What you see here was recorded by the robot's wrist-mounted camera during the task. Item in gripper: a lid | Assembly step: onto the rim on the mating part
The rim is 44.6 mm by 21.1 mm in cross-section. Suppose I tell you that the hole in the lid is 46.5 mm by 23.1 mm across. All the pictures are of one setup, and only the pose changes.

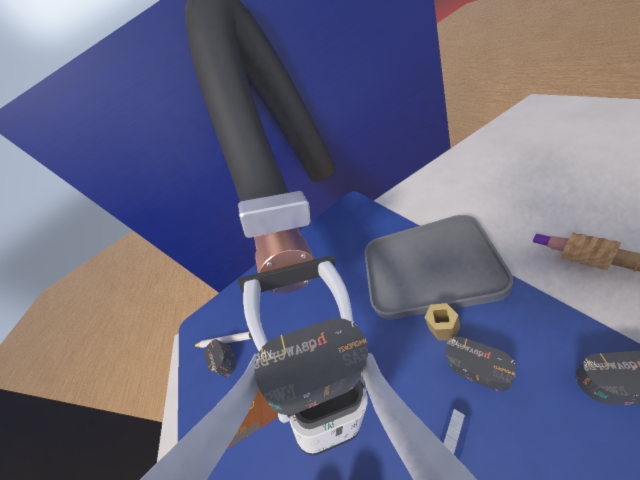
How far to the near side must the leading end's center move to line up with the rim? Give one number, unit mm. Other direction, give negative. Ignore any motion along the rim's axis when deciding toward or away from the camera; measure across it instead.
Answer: -2.4

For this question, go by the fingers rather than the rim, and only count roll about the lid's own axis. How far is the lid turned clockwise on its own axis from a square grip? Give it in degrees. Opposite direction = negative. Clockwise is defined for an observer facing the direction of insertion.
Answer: -19

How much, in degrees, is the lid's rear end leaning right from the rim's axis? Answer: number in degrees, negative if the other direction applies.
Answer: 2
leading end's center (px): [313, 374]

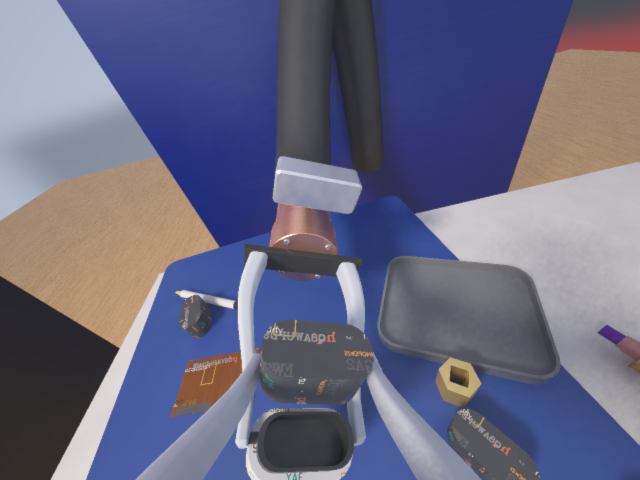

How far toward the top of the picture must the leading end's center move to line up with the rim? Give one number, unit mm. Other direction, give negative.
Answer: -24.0

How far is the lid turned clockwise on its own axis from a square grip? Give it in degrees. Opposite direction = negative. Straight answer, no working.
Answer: -1

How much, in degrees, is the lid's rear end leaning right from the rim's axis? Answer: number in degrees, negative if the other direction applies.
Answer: -3
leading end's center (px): [310, 375]

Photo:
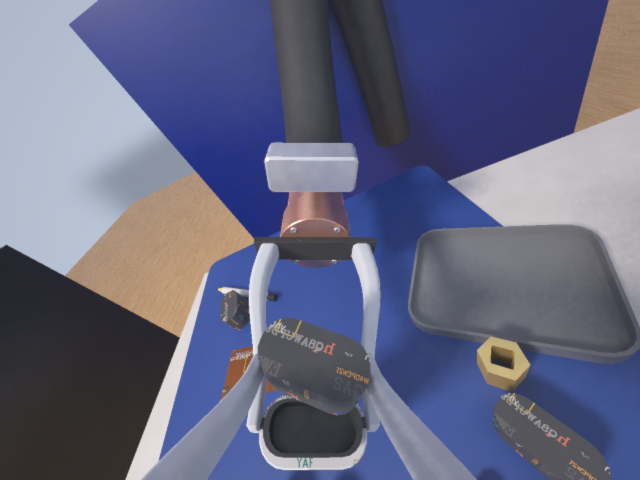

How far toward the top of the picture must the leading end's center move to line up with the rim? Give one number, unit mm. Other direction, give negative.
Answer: -20.7

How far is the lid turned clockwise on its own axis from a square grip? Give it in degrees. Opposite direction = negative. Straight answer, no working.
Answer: 20

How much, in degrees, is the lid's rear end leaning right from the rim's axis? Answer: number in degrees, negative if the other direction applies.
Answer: 0
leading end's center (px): [313, 374]
